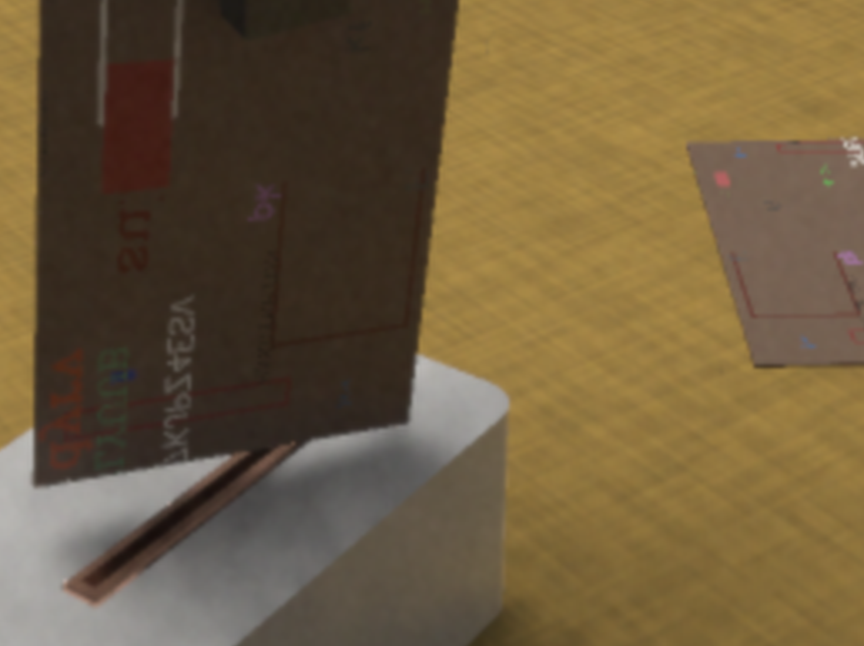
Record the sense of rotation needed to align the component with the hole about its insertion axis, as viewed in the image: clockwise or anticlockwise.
anticlockwise
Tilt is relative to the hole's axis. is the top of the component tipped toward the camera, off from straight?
no
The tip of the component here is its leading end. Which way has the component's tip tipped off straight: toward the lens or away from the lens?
Toward the lens, by 4°.
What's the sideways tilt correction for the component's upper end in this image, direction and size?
Left, 6°
